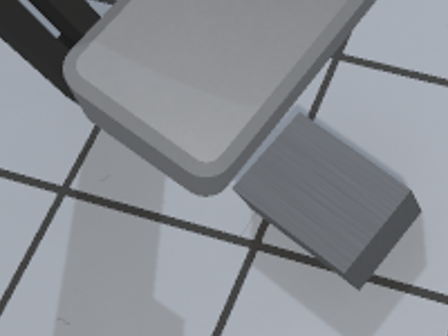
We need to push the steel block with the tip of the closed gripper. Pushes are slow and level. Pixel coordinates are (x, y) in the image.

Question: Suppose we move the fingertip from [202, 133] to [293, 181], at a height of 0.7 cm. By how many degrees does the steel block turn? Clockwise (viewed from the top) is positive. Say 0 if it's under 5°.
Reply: 0
